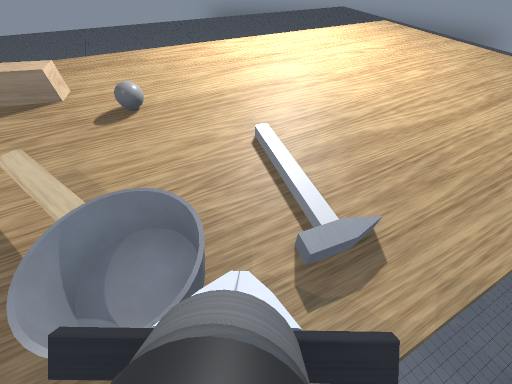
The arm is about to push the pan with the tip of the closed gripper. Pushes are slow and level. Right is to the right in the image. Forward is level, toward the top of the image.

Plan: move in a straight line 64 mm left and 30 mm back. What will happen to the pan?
It slides, and turns clockwise by about 40° (seen from above).

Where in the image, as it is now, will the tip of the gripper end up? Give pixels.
(140, 318)

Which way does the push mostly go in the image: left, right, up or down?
left

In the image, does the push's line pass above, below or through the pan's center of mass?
Below it

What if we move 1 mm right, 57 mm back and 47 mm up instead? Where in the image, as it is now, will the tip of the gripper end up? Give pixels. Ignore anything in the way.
(232, 363)

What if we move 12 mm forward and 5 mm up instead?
(240, 256)
